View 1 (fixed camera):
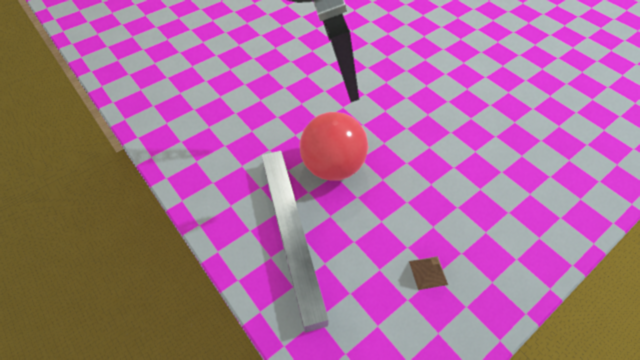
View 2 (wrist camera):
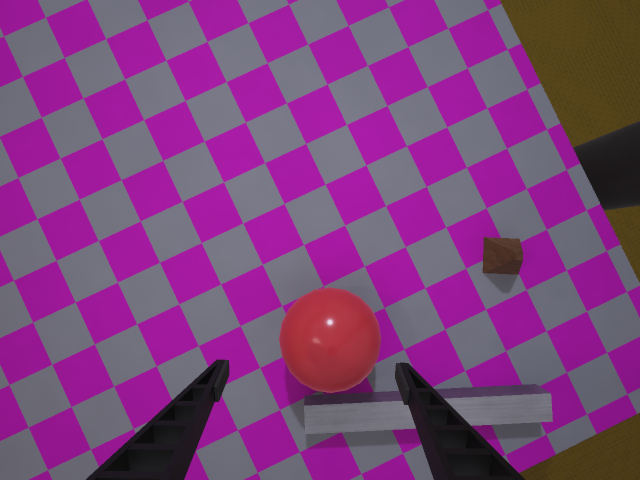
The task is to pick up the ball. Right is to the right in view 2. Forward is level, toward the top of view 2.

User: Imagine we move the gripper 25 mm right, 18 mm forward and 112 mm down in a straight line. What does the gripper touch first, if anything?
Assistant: The ball
